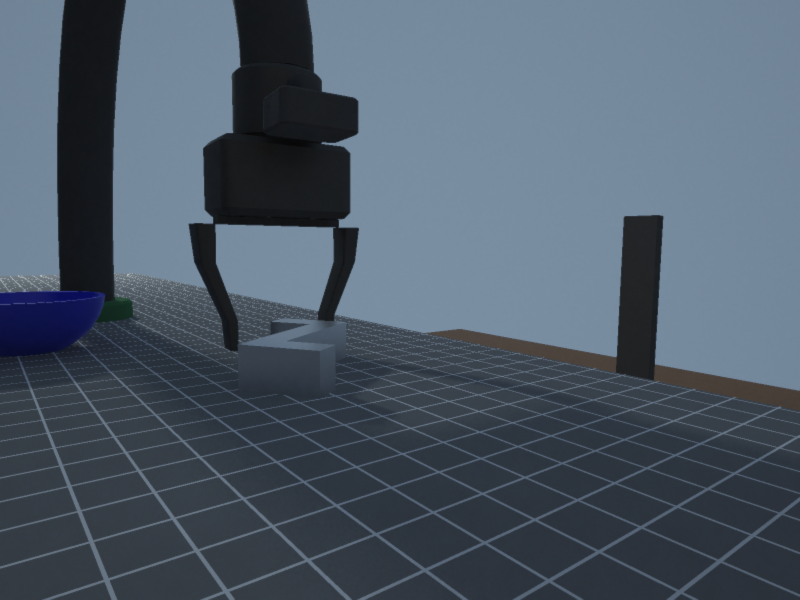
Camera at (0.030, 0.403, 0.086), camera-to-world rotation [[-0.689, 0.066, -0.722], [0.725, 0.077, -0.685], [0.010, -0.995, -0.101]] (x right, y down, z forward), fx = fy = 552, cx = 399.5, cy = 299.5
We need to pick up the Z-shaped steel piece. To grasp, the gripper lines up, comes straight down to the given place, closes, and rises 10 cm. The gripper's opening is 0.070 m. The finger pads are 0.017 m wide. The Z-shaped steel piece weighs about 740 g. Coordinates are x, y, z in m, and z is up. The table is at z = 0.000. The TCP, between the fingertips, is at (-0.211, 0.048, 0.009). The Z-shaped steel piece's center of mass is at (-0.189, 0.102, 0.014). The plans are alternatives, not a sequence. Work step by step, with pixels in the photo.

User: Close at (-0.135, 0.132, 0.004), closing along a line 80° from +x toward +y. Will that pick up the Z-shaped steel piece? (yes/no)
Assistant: Open fingertips: (231, 376) and (278, 402)
Their height above the table: 0.004 m
Way in: clear.
The fingers overlap it by 0.023 m from their tips.
They only catch its edge, so the first finger pushes it aside.
Answer: no

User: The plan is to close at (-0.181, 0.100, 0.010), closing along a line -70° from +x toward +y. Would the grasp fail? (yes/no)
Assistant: Open fingertips: (244, 353) and (332, 362)
Their height above the table: 0.010 m
Way in: clear.
The fingers overlap it by 0.017 m from their tips.
Width at the pads: 0.020 m
Once gripped, the pads press on it head-on.
Weight: about 740 g
Center of mass: (299, 351), 0.007 m horizontally from the middle of where it's gripped
The pads can hold that.
Answer: no

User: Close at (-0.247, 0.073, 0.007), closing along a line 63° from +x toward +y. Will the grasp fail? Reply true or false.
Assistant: Open fingertips: (328, 338) and (348, 353)
Their height above the table: 0.007 m
Way in: clear.
The fingers overlap it by 0.021 m from their tips.
They only catch its edge, so the first finger pushes it aside.
Answer: true

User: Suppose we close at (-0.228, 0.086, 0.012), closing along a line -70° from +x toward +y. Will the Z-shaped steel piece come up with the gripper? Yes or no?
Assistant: Open fingertips: (289, 339) and (371, 347)
Their height above the table: 0.012 m
Way in: a finger hits the Z-shaped steel piece at (294, 319).
Answer: No

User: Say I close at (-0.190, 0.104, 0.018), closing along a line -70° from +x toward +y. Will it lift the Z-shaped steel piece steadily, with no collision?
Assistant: Open fingertips: (258, 342) and (347, 350)
Their height above the table: 0.018 m
Way in: clear.
The fingers overlap it by 0.010 m from their tips.
Width at the pads: 0.020 m
Once gripped, the pads press on it head-on.
Weight: about 740 g
Center of mass: (299, 351), 0.000 m horizontally from the middle of where it's gripped
The pads can hold that.
Answer: Yes
